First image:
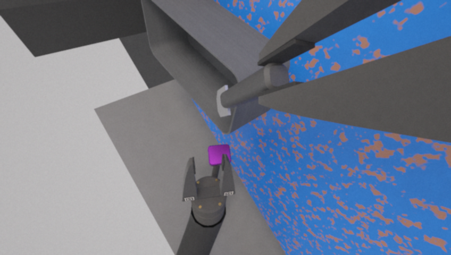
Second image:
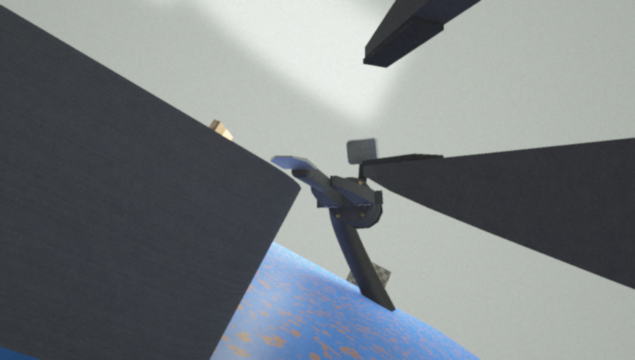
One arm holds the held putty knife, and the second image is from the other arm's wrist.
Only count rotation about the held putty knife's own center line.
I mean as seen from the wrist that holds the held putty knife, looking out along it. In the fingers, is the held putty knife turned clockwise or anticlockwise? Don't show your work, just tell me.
anticlockwise
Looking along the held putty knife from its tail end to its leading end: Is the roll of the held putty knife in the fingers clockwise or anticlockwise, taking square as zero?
anticlockwise
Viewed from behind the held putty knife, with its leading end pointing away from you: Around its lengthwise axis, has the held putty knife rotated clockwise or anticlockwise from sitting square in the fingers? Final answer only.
anticlockwise
